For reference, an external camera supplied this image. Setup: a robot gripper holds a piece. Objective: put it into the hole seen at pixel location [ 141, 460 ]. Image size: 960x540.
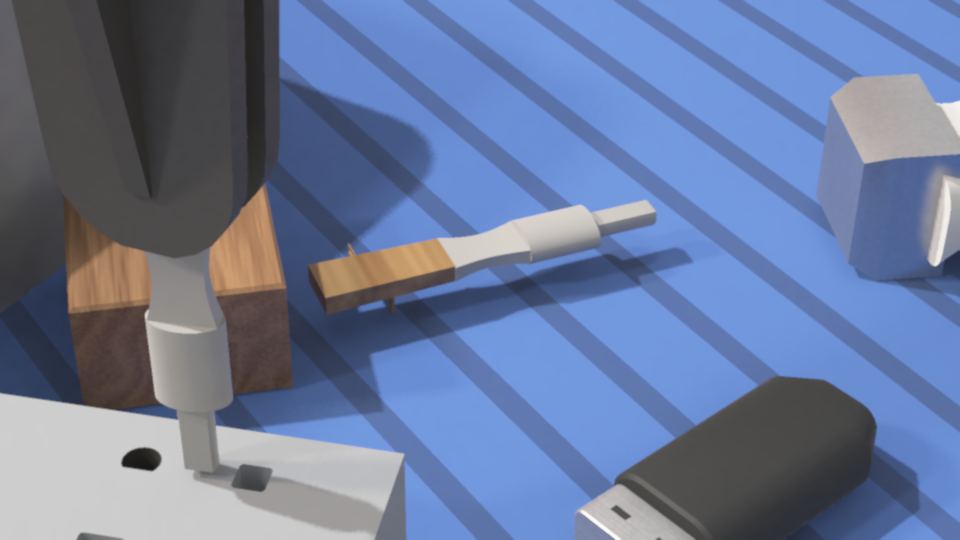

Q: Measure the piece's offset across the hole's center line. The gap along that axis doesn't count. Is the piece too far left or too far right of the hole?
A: right

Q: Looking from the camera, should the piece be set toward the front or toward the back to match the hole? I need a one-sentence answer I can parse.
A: It should be set toward the back.
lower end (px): (201, 464)
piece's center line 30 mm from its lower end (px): (180, 275)
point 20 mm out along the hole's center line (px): (124, 339)
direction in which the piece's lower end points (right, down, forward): [-0.01, 0.80, 0.61]
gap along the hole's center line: 1.4 mm
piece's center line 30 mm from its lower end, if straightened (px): (180, 275)
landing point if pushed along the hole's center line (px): (202, 472)
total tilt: 0°
